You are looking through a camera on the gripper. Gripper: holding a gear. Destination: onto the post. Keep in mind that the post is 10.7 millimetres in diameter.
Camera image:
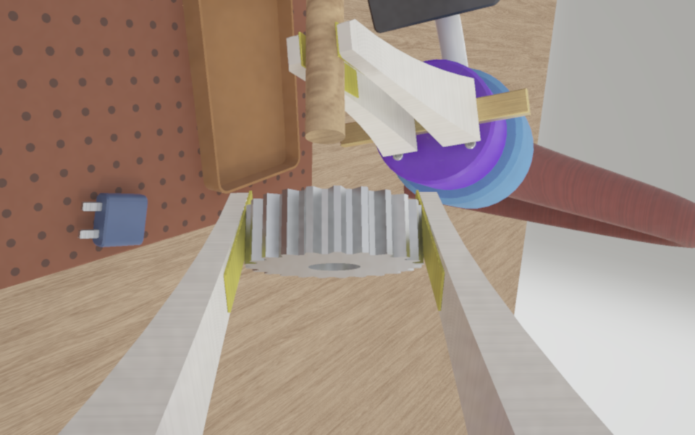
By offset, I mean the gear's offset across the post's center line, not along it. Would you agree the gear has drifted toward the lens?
Yes

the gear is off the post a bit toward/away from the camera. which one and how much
toward, 3 mm
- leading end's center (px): [334, 210]
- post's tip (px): [325, 136]
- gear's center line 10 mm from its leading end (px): [334, 248]
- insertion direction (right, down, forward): [-0.01, -0.97, 0.23]
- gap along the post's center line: 21 mm
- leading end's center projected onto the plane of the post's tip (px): [333, 133]
